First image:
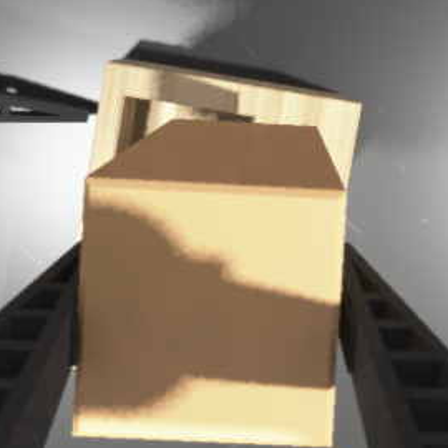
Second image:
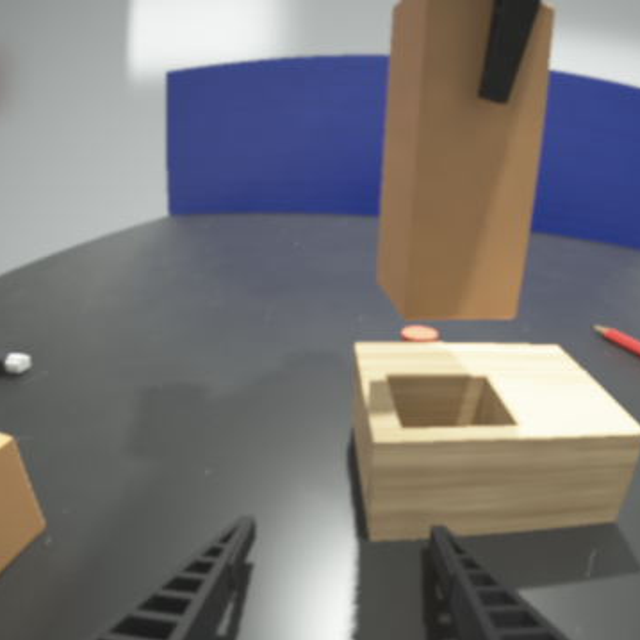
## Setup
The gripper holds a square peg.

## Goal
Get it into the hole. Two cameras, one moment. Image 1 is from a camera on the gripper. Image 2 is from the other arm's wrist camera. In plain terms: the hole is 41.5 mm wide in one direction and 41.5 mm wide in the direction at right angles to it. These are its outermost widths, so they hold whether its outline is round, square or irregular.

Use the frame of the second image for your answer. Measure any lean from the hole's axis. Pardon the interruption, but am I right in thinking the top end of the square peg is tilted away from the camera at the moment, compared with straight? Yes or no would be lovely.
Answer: No
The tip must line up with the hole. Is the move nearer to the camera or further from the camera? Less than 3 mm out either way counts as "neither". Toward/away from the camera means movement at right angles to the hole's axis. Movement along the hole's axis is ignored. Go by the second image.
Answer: Nearer
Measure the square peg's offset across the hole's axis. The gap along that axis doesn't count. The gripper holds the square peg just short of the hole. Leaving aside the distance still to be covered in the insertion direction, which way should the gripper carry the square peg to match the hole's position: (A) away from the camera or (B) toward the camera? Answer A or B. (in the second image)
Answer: B
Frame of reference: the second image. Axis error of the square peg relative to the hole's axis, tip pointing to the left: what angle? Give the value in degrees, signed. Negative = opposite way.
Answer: 1
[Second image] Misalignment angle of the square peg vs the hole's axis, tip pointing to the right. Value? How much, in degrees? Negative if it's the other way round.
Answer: -1
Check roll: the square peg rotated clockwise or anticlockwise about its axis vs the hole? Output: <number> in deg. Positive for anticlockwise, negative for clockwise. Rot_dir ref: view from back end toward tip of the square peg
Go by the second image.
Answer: 6
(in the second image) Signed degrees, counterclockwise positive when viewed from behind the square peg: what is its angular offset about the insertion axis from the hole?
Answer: +6
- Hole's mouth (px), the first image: (178, 169)
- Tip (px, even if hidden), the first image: (241, 193)
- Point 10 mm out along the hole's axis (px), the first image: (176, 174)
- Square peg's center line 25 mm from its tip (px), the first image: (236, 210)
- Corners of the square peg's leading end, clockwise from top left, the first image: (176, 122), (312, 129), (304, 263), (170, 256)
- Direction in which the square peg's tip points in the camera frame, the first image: [-0.02, -0.04, 1.00]
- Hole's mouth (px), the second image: (449, 397)
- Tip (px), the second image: (441, 299)
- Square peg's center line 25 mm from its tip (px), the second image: (448, 235)
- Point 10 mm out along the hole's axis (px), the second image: (451, 372)
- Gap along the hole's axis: 31 mm
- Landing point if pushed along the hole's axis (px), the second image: (434, 374)
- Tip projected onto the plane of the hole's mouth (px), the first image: (240, 175)
